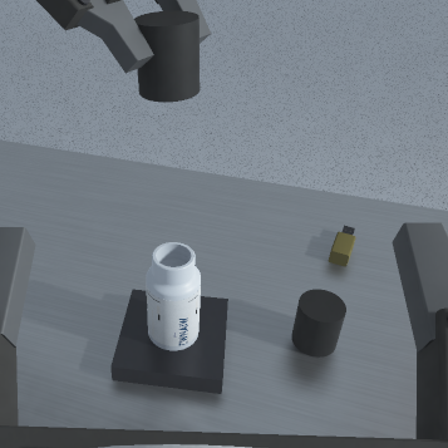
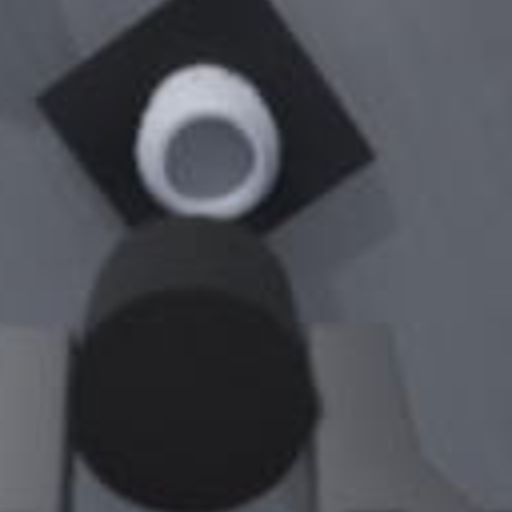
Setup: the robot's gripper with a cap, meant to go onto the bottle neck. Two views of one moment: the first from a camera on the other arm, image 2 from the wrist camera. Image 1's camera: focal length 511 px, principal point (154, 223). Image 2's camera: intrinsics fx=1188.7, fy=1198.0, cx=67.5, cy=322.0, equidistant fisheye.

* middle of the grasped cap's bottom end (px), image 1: (169, 91)
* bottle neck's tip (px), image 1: (173, 255)
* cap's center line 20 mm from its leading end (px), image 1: (167, 44)
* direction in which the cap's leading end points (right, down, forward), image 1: [0.06, 0.83, 0.56]
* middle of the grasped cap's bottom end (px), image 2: (192, 312)
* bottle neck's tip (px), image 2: (209, 163)
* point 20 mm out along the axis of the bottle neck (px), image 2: (211, 179)
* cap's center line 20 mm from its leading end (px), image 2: (190, 370)
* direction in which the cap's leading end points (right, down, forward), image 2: [0.11, -0.34, 0.94]
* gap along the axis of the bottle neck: 88.4 mm
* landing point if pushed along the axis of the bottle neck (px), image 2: (192, 192)
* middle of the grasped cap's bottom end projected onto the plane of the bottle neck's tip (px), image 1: (169, 247)

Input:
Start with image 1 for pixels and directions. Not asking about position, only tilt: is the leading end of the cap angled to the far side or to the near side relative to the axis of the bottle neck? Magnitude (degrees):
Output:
3° to the near side

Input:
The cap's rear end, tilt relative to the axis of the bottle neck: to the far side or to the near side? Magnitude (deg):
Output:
3° to the far side

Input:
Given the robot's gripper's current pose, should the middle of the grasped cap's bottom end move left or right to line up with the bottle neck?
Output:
right

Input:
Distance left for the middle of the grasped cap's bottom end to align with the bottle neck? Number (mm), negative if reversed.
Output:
-1.9

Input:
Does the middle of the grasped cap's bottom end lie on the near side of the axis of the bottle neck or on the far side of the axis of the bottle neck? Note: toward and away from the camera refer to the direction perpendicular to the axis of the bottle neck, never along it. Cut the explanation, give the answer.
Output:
far side
